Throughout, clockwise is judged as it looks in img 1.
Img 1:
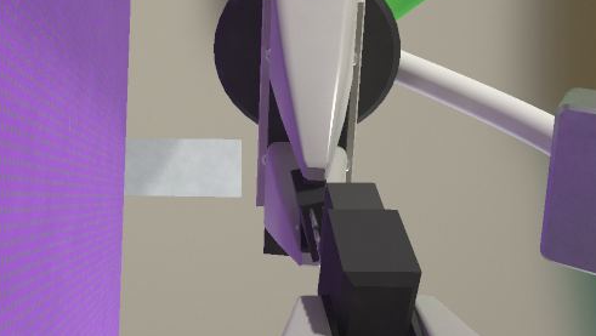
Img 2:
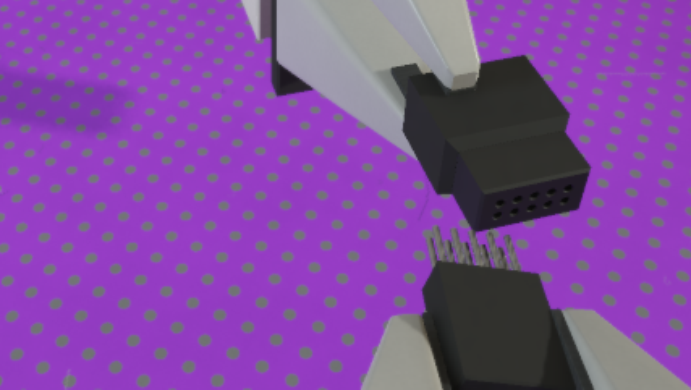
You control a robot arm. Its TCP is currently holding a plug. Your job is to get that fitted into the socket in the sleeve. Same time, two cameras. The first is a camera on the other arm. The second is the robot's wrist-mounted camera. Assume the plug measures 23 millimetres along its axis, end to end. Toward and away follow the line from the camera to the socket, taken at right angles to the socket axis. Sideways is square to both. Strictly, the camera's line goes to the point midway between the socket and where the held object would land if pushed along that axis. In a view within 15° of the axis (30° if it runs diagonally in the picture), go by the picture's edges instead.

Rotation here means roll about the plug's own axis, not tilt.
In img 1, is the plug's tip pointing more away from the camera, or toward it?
toward
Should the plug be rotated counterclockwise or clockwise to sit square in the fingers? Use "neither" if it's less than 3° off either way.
clockwise
